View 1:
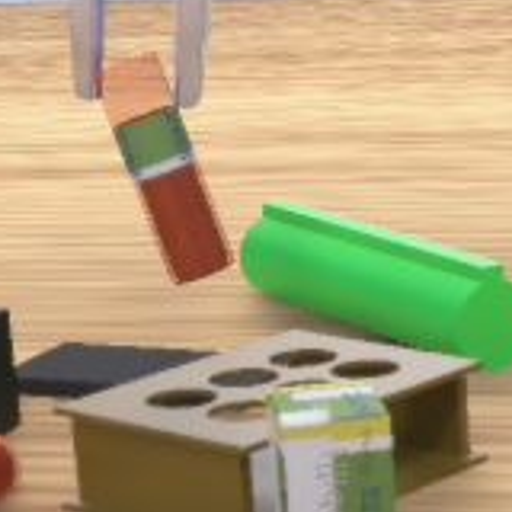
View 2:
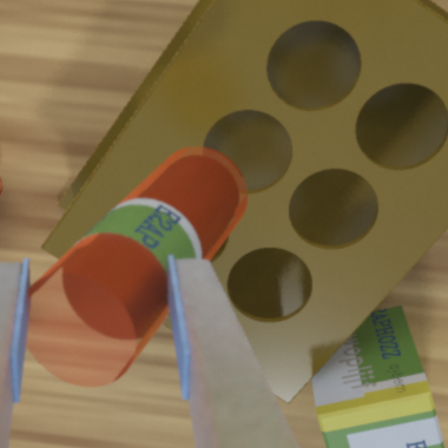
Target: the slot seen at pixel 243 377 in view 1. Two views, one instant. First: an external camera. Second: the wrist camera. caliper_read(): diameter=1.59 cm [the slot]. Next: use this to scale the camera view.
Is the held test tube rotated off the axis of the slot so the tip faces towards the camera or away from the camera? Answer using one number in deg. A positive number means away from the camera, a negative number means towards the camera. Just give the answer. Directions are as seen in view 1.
-4
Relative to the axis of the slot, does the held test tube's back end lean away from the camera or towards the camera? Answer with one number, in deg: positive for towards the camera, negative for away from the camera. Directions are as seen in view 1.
-4
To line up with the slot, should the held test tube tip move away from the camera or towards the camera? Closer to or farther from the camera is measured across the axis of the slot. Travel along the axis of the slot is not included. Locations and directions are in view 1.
Towards
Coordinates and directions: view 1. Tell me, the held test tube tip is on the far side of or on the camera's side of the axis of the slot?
Far side
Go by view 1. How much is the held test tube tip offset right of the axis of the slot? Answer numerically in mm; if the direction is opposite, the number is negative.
-6.8
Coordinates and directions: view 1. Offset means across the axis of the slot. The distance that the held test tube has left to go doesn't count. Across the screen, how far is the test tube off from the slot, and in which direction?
6.8 mm to the left
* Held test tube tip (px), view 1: (204, 273)
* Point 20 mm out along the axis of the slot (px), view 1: (236, 289)
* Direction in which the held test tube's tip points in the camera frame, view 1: [0.34, 0.91, 0.26]
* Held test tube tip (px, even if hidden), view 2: (203, 189)
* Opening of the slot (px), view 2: (247, 152)
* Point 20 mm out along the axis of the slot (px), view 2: (250, 194)
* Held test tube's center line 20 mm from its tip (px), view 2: (159, 238)
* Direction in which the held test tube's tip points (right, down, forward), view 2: [0.39, -0.36, 0.85]
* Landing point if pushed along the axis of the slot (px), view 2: (205, 141)
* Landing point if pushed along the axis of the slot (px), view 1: (212, 376)
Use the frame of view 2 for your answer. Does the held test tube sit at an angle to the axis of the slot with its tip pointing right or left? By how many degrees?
17° right
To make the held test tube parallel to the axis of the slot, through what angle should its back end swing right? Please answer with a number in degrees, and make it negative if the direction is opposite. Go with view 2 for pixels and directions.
17
